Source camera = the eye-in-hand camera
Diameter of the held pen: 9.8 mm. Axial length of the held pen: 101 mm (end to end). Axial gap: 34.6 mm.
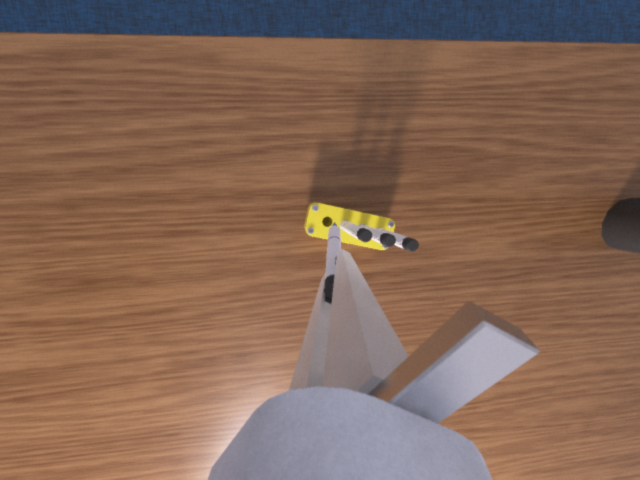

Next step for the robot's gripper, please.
Swing the held pen's tail end 9 degrees right and 16 degrees up in the image, pivoting on its leading end. Shift the held pen 2 mm left and 2 mm down in the image. Then push it straight in.
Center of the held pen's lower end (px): (334, 222)
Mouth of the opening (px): (327, 221)
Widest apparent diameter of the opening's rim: 11 px
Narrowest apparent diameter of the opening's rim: 10 px
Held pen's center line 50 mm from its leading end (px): (334, 248)
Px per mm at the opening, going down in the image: 1.0
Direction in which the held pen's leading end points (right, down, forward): [0.06, -0.45, 0.89]
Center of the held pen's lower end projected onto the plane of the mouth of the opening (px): (329, 219)
